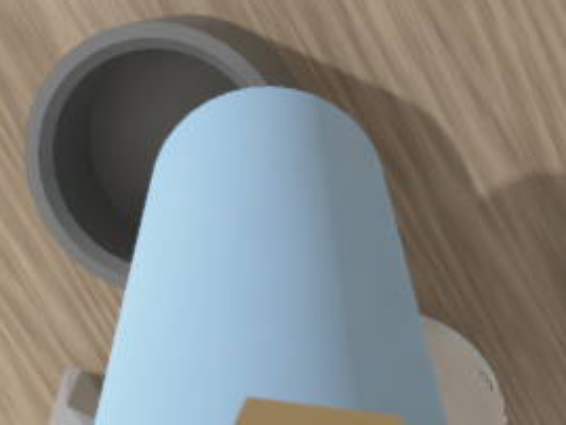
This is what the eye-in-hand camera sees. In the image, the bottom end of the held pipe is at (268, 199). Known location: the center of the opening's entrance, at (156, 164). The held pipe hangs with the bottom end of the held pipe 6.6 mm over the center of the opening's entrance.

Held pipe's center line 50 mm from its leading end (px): (269, 357)
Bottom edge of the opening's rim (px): (159, 273)
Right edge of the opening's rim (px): (267, 168)
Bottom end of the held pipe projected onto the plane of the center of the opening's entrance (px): (275, 191)
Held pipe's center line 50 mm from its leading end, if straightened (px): (194, 284)
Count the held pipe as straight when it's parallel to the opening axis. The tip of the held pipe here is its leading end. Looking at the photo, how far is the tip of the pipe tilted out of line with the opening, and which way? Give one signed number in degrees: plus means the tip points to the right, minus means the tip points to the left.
-11°
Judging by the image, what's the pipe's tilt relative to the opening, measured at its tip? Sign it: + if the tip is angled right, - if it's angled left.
-11°
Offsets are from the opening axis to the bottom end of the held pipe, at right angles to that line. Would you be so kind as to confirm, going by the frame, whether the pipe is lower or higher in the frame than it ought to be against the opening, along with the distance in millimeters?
Lower, 4 mm
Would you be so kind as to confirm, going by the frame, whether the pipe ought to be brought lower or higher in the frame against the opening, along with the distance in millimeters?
Higher, 4 mm
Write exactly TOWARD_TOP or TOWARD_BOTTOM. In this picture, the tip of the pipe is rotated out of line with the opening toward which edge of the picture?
TOWARD_TOP
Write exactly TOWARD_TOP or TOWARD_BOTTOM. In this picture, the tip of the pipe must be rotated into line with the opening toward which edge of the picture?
TOWARD_BOTTOM
